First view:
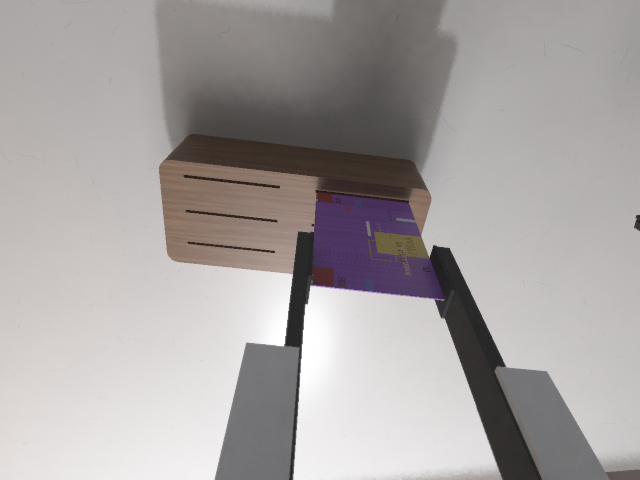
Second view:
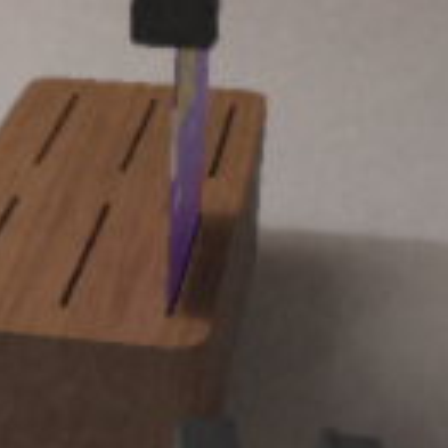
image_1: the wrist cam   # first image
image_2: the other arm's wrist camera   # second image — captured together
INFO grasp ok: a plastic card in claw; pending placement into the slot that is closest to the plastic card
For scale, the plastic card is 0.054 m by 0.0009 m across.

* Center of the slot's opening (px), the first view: (362, 196)
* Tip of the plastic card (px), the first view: (362, 198)
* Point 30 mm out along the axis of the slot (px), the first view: (366, 221)
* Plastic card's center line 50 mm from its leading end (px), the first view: (370, 244)
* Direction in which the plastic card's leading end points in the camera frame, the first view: [0.02, -0.52, 0.85]
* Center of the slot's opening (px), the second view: (185, 260)
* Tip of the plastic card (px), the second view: (184, 254)
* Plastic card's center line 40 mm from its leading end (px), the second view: (192, 78)
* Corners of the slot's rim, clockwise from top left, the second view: (196, 211), (204, 212), (173, 315), (164, 315)
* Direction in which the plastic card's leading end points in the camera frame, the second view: [0.00, 0.85, 0.53]
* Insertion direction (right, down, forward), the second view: [0.00, 0.85, 0.53]
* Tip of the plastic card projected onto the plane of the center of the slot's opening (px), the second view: (184, 260)
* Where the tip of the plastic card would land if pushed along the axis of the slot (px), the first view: (362, 197)
